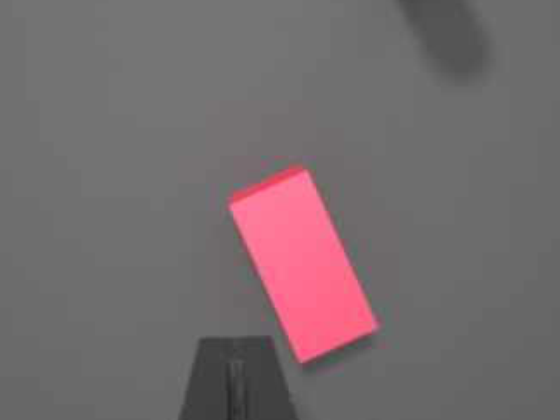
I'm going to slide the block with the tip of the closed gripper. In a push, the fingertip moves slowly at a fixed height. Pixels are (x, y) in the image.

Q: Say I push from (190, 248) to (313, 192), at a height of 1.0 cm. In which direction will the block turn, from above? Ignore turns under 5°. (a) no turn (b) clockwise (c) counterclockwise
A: b
